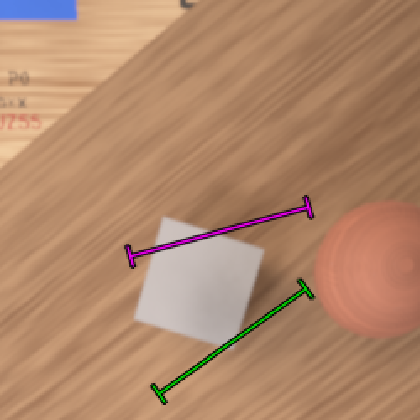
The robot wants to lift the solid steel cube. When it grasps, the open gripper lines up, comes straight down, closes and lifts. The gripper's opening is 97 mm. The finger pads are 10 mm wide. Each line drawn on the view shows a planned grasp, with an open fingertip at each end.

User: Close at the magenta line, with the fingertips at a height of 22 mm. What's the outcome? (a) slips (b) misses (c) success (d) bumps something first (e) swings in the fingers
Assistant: a
